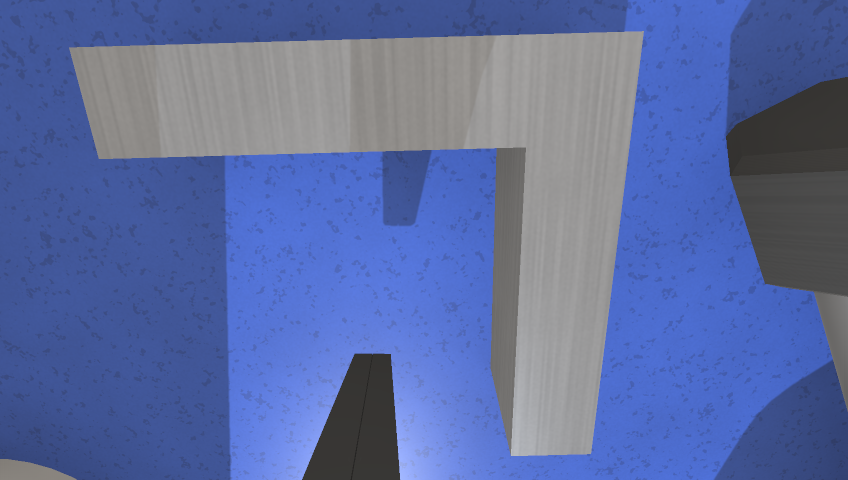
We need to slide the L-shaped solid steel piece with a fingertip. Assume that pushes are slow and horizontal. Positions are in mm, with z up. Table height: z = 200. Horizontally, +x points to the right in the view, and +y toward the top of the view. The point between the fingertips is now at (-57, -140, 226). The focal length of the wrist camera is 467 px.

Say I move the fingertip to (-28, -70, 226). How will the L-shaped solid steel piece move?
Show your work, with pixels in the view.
The push goes from (374, 377) to (513, 61).
In the view, it goes mostly up.
The center of mass is at (450, 181). Projected to the push's height, it's at (452, 191).
The push's line passes through the center of mass.
Pushing up, through the center of mass, slides it with almost no turn.
Answer: It slides along with almost no turn.
